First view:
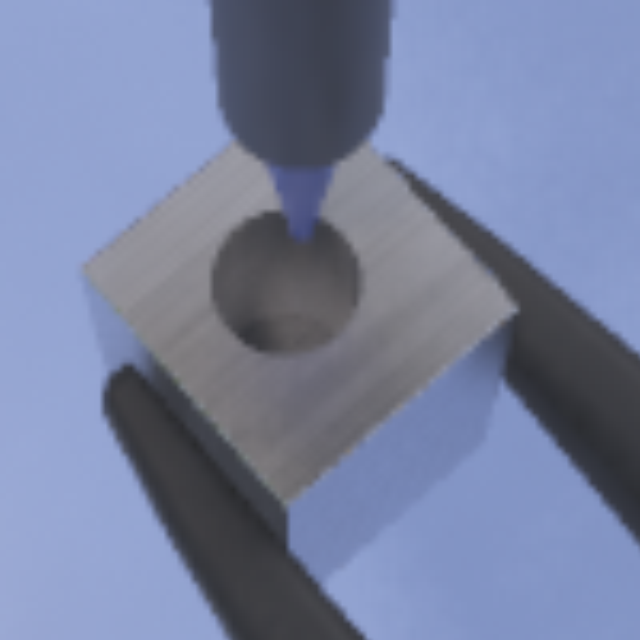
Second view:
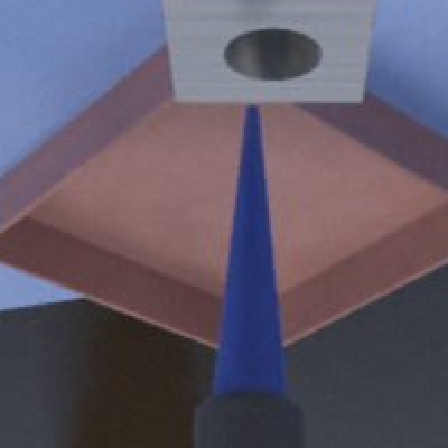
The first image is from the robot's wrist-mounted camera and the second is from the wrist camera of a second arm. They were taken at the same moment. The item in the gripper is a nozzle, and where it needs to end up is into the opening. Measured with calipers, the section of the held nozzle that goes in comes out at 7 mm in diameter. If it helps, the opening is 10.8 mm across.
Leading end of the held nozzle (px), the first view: (301, 231)
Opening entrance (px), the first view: (285, 282)
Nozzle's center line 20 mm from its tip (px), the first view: (301, 147)
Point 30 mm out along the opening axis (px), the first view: (283, 160)
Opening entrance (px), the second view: (272, 55)
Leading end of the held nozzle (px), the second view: (252, 108)
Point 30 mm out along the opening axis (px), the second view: (273, 324)
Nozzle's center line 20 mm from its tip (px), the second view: (250, 288)
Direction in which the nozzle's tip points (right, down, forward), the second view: [0.00, -0.86, 0.50]
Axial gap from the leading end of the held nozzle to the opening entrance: 6.1 mm
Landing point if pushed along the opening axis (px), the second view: (252, 59)
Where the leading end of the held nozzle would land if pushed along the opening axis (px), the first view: (301, 254)
